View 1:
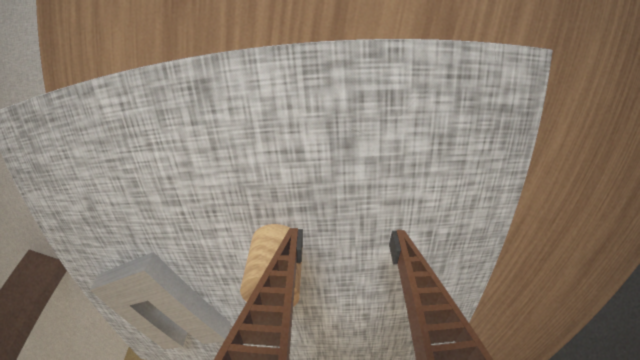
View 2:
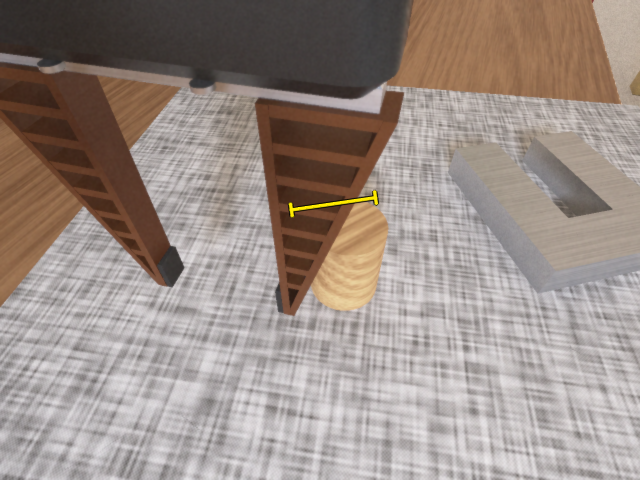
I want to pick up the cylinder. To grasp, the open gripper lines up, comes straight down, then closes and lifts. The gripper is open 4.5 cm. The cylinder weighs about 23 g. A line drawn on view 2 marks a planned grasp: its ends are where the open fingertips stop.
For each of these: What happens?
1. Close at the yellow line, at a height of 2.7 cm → The fingers miss it, and close on air.
